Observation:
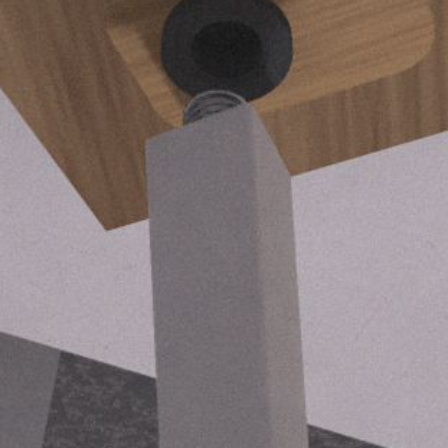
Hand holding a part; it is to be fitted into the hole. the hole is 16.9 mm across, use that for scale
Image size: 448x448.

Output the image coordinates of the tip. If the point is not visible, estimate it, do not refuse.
(216, 114)

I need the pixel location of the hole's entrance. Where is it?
(226, 54)

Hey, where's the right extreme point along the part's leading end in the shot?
(248, 114)

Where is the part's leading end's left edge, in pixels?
(184, 115)

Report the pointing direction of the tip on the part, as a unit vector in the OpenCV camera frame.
[-0.06, -0.54, 0.84]

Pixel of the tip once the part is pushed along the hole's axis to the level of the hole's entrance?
(217, 83)

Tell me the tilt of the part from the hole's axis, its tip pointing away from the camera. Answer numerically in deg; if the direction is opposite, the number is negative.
1.0

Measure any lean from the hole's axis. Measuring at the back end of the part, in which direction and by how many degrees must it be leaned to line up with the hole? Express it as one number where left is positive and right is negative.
+3.5°

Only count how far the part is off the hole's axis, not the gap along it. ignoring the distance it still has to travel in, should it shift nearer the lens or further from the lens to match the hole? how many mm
nearer the lens, 8.8 mm
